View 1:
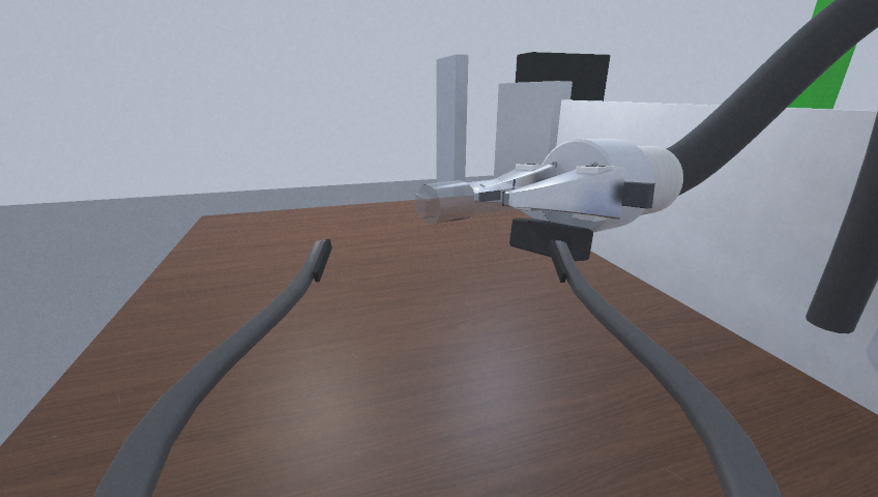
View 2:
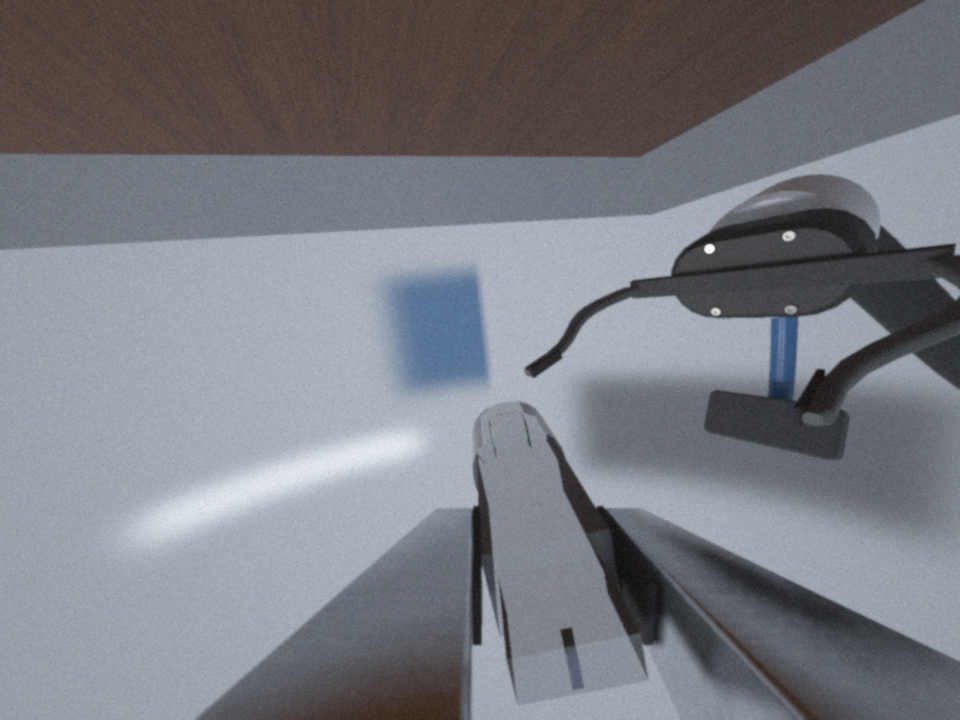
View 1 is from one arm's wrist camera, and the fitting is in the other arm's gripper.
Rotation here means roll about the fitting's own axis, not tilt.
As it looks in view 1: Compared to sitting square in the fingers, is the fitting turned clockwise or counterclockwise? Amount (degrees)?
13° clockwise
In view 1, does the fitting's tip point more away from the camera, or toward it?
toward
